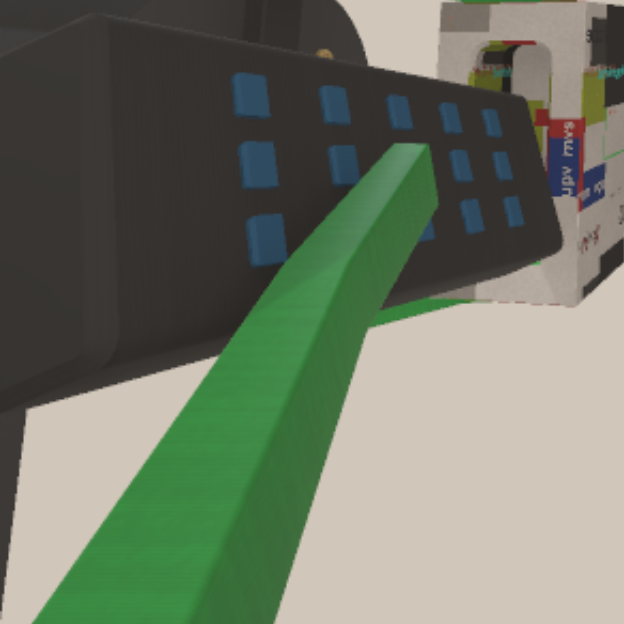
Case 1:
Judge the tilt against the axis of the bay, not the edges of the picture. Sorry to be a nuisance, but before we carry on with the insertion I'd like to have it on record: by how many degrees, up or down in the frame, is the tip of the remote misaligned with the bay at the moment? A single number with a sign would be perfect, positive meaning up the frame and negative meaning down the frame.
-10.6°

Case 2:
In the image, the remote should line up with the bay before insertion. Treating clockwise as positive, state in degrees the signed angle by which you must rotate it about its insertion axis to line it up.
+24.1°

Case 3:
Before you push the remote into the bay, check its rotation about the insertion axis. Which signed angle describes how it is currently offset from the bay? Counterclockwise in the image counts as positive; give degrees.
+24.1°

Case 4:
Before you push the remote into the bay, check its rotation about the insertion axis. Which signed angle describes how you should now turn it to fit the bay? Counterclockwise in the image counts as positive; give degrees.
-24.1°

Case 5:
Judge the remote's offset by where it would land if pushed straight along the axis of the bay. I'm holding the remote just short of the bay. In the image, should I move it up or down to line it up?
up

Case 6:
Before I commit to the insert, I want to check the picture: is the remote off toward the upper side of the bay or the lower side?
It's off toward the lower side in the picture.

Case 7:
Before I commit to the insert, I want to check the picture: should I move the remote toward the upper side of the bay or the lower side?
Move it toward the upper side in the picture.

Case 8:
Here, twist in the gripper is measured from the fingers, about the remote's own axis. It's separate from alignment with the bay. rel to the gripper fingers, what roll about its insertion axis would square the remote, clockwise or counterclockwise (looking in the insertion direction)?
clockwise

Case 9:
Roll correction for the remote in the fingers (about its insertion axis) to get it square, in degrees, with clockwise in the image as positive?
22.7°

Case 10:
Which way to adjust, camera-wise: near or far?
Far.

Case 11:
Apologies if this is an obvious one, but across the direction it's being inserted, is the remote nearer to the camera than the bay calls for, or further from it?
nearer
